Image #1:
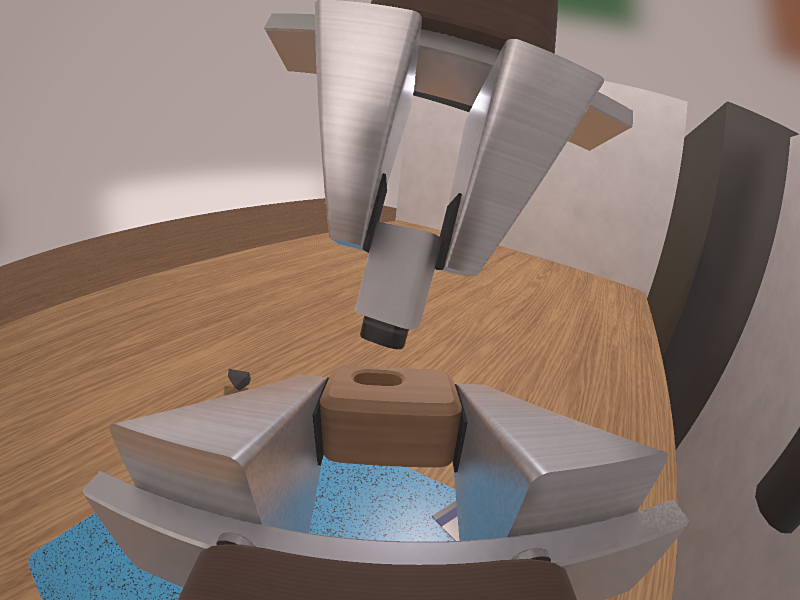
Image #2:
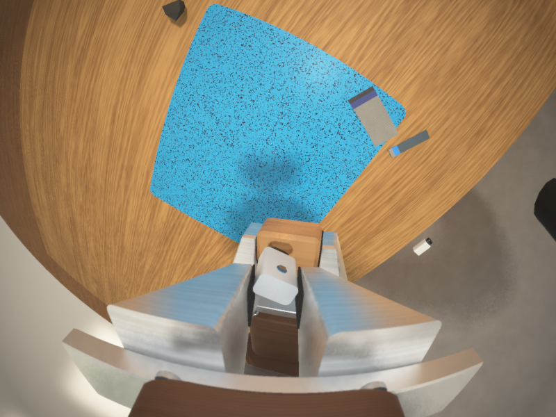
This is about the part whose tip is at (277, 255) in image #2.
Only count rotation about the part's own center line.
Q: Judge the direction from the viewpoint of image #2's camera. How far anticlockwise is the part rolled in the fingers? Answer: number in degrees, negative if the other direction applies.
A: -24
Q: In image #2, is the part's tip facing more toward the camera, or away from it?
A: away
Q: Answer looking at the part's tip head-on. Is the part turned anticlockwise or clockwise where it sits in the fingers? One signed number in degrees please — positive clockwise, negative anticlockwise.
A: -24
